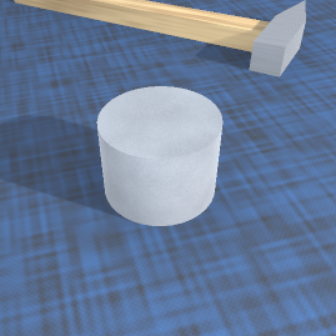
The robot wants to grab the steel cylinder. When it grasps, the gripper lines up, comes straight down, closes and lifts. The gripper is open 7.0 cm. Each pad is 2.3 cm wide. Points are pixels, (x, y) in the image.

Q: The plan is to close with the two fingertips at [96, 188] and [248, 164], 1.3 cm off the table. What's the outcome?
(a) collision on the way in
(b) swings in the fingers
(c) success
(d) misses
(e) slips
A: c
